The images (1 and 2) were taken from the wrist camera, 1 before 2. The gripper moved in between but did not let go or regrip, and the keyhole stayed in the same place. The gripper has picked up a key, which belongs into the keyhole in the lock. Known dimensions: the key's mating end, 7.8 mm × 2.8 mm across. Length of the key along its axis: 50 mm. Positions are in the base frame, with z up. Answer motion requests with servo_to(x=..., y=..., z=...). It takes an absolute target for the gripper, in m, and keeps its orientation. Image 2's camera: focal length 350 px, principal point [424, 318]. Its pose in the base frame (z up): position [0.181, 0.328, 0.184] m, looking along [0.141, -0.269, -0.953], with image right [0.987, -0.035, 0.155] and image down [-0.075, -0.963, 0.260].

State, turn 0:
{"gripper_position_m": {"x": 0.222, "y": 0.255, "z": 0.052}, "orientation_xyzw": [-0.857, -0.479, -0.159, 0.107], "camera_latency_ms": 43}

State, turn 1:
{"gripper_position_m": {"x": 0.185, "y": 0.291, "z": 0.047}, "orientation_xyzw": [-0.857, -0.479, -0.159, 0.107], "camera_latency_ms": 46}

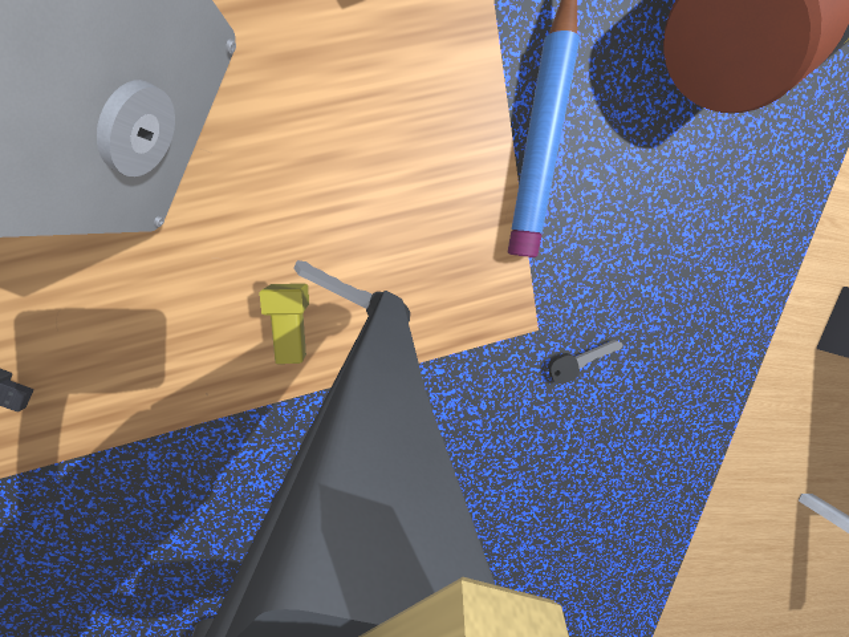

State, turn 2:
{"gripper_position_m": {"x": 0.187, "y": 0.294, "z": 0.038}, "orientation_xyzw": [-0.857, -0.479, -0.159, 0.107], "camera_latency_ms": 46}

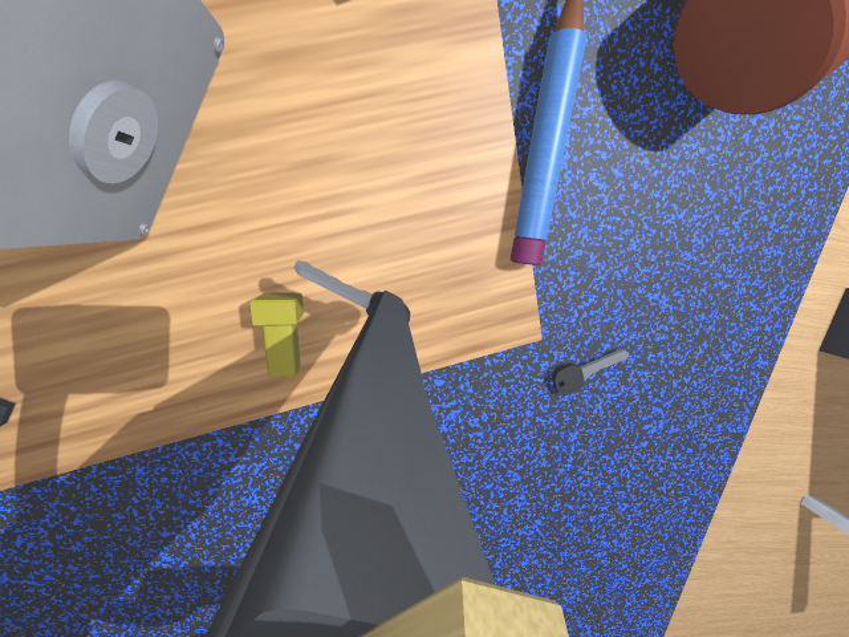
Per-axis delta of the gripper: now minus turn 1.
{"x": 0.002, "y": 0.003, "z": -0.009}
